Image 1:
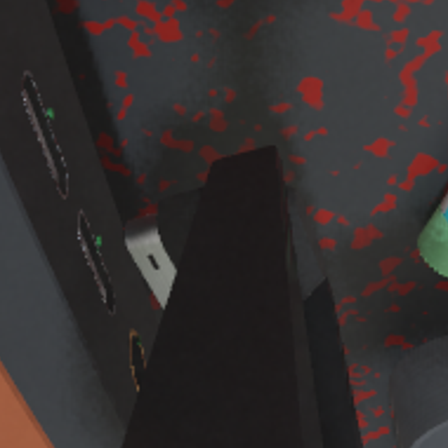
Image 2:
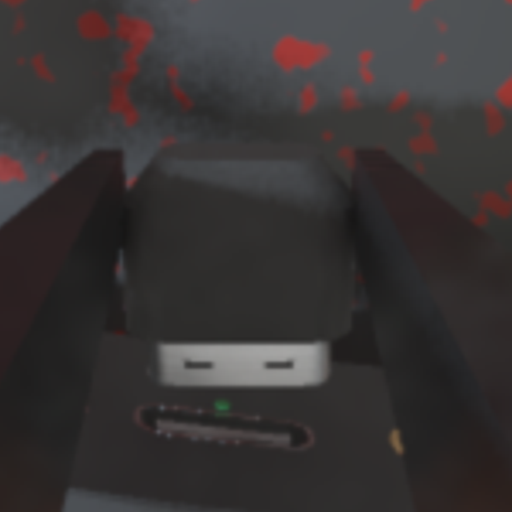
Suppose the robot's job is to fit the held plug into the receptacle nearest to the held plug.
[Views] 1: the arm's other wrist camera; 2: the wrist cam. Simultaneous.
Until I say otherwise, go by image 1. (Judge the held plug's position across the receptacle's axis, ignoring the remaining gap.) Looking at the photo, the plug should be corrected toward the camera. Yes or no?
No
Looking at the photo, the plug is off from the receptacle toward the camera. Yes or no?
Yes
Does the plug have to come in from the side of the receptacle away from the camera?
No
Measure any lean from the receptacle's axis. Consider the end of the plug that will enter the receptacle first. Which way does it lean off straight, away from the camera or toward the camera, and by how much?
Away from the camera, 10°
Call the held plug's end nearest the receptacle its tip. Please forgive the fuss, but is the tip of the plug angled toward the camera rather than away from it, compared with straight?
No
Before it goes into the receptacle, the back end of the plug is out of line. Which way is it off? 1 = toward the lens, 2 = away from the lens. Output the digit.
1
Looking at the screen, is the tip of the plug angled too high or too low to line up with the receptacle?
Too low
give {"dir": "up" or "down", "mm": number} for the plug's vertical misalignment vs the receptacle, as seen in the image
{"dir": "down", "mm": 2.9}
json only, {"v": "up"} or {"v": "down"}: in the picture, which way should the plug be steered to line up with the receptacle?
{"v": "up"}
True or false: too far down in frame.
True
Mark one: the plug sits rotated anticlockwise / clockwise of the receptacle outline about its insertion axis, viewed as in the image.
clockwise
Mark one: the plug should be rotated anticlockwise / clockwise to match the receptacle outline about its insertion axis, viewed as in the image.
anticlockwise
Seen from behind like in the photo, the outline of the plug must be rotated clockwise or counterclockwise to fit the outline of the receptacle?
counterclockwise
